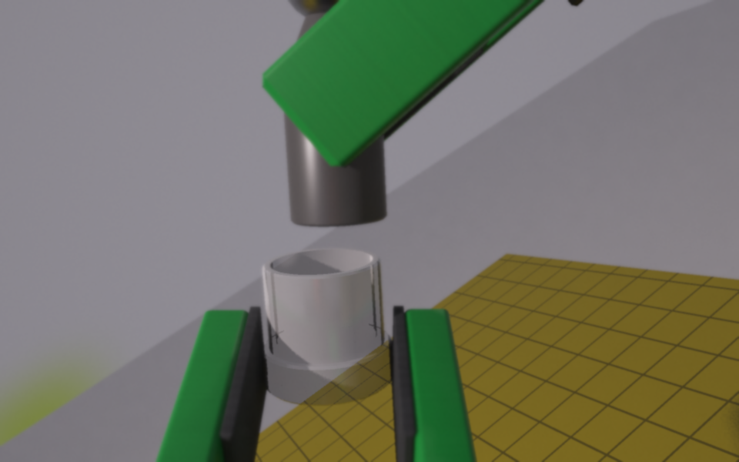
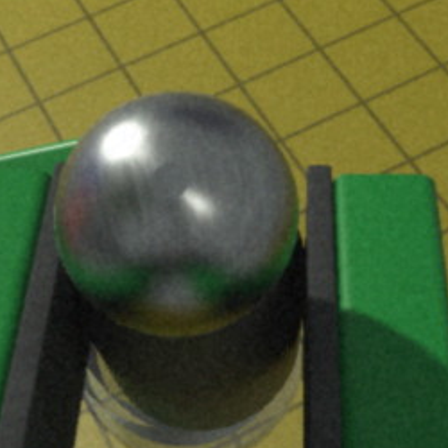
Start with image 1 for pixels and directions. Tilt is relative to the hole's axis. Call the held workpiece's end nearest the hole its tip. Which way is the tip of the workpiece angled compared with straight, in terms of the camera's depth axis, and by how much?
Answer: Toward the camera, 3°
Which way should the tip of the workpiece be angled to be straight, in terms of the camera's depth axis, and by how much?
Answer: Away from the camera, 3°
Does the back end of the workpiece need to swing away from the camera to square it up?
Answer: No
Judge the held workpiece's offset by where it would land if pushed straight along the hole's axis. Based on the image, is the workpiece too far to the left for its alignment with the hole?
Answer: No
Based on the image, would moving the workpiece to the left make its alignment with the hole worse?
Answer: No
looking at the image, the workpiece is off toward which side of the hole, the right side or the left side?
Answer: the right side
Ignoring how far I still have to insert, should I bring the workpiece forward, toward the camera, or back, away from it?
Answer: I should bring it forward.
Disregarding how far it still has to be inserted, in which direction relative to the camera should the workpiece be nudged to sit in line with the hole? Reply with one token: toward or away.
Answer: toward
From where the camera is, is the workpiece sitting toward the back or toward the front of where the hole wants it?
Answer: back
